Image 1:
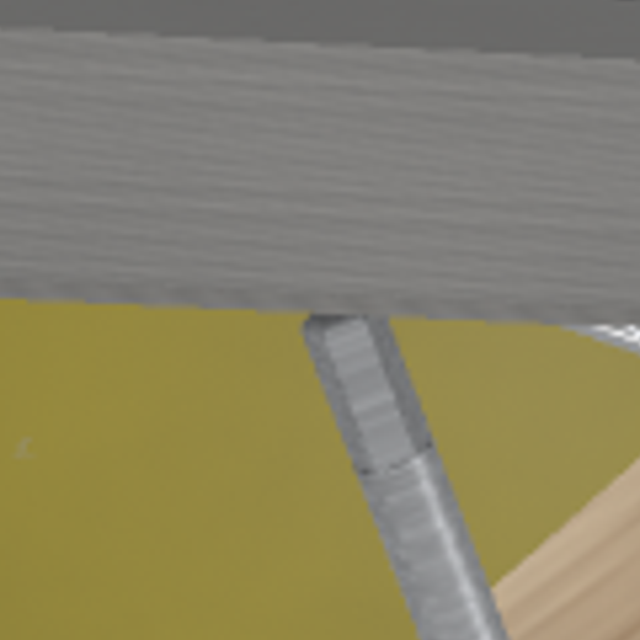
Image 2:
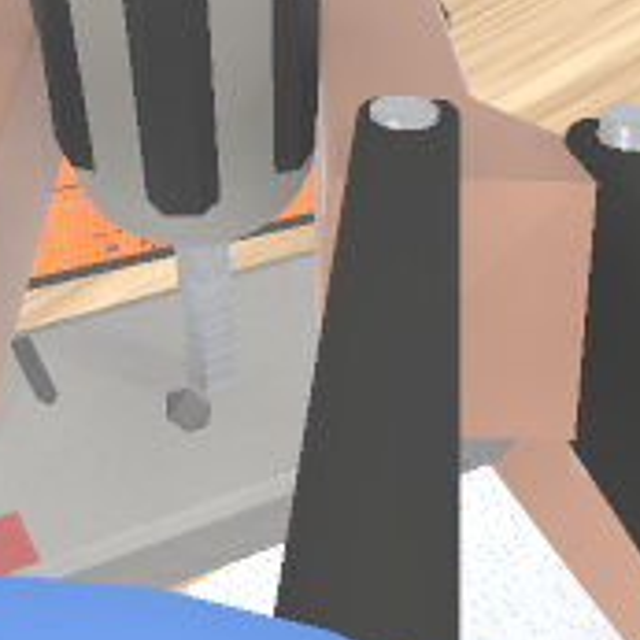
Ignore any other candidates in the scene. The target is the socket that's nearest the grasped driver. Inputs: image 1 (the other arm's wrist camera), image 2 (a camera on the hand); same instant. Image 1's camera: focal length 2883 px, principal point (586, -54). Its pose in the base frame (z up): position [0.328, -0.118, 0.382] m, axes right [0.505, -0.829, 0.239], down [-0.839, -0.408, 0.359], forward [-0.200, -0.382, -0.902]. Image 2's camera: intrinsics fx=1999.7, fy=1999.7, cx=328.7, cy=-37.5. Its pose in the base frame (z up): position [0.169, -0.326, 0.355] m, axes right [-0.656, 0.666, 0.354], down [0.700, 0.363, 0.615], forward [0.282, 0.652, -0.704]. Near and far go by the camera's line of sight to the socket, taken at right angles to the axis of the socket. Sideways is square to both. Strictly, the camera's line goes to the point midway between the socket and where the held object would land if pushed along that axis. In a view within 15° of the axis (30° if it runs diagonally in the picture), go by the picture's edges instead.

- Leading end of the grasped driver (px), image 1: (338, 308)
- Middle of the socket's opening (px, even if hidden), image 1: (381, 264)
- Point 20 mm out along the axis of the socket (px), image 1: (367, 577)
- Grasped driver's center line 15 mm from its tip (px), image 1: (420, 522)
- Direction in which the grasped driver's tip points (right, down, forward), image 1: [-0.32, -0.92, -0.24]
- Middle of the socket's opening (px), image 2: (188, 409)
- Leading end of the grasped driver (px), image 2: (212, 374)
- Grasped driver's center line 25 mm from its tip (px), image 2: (202, 257)
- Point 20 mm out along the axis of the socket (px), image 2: (252, 304)
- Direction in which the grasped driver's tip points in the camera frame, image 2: [-0.01, 0.61, 0.79]
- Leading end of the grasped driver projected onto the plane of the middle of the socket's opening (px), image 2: (202, 391)
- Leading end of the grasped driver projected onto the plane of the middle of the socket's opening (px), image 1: (340, 255)

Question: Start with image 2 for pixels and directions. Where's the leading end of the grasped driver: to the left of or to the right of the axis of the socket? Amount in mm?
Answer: 0 mm

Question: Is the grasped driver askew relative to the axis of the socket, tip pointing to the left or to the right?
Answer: Right

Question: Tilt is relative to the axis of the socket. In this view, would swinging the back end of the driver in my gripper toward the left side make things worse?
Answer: Yes

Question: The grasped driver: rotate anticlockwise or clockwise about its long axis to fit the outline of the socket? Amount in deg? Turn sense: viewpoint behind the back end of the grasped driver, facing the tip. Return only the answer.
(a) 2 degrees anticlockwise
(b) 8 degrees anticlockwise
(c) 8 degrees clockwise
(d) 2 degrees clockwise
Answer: b

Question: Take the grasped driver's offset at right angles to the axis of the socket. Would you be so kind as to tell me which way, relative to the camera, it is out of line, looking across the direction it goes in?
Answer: Away from the camera

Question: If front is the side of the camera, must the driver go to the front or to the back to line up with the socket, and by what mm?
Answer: To the front, 3 mm.

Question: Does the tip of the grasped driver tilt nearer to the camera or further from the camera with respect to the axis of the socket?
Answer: Further
